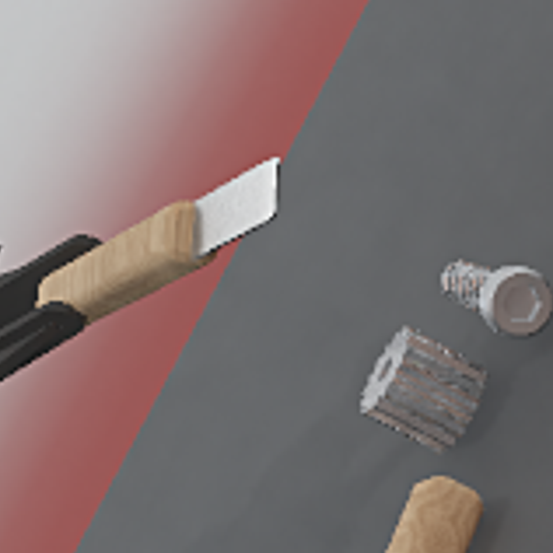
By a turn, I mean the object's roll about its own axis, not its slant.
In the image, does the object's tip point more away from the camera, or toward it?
Toward
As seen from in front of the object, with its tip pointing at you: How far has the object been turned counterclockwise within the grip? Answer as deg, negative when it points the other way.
18
